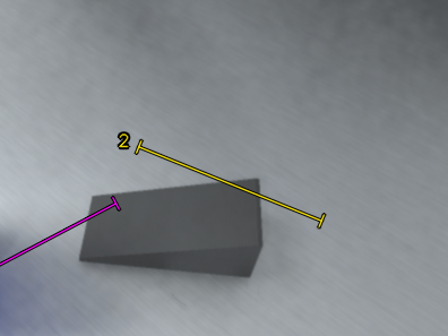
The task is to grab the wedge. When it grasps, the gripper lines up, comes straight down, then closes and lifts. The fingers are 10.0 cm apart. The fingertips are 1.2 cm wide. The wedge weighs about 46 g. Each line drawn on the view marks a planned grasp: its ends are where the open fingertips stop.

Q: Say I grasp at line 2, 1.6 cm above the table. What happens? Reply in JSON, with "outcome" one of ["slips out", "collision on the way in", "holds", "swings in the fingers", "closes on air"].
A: {"outcome": "slips out"}
